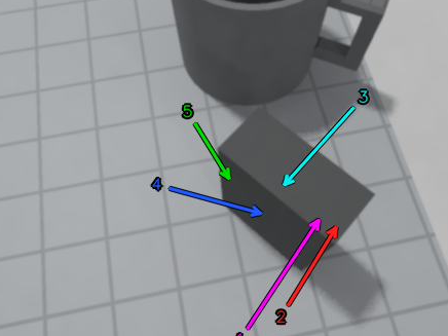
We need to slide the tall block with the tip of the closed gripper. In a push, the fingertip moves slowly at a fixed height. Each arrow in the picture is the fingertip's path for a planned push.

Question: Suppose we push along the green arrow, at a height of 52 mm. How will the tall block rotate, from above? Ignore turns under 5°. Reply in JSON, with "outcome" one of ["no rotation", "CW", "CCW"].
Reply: {"outcome": "CCW"}
